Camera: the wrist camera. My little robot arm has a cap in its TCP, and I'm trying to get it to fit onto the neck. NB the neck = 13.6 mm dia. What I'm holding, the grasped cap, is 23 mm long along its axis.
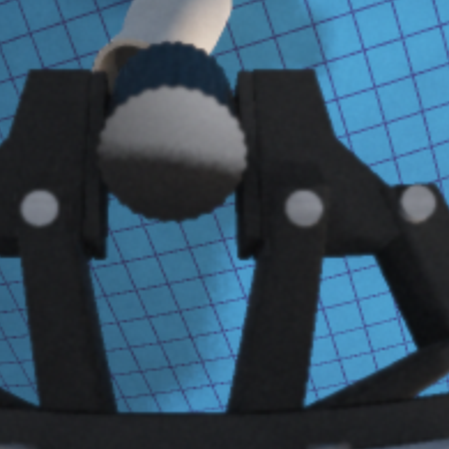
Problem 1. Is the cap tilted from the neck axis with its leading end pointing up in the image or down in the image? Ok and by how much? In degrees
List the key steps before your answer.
Leading end at (171, 98)
20 mm back along its center line: (171, 148)
If it were straight, that would be at (145, 146)
The difference has a component of 1.1 px down in the image
At about 7.24 px/mm, that's 1.1 / 7.24 = 0.2 mm
Its tail end leans asin(0.2 / 20) = 1° that way, so its leading end points up in the image
Answer: 1° up
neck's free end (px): (129, 76)
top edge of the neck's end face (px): (129, 38)
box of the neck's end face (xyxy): [91, 38, 168, 114]
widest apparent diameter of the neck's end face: 79 px
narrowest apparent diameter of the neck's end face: 73 px
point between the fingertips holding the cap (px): (171, 89)
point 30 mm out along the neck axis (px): (77, 139)
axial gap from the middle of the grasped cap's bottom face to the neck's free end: 10.3 mm
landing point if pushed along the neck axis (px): (182, 79)
